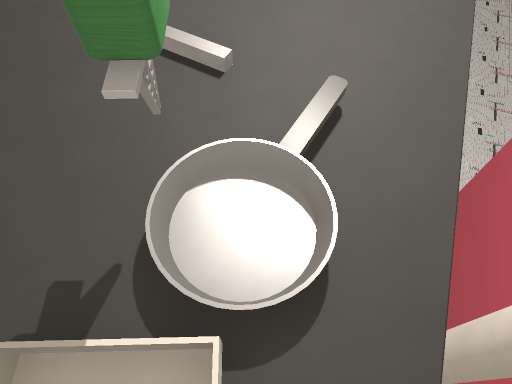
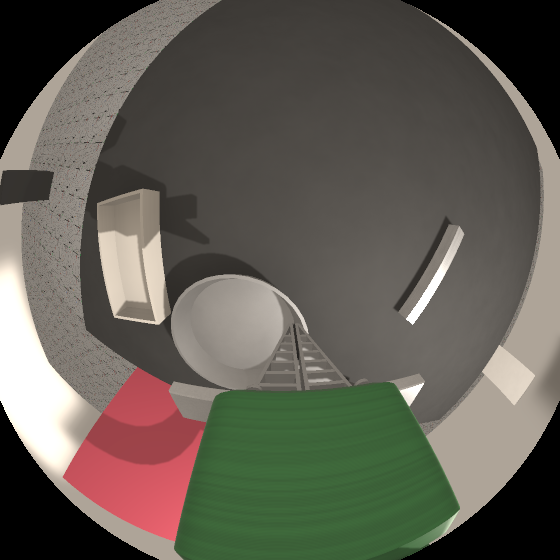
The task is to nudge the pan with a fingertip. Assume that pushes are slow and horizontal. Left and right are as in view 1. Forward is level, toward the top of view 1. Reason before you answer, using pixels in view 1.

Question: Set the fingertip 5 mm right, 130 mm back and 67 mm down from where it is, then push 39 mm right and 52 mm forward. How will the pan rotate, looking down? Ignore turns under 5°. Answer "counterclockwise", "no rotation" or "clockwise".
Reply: Center of mass: [248, 216]
Path: [158, 308] to [217, 242]
The line of the push goes through the center of mass.
That leaves almost no lever to turn it.
Answer: no rotation
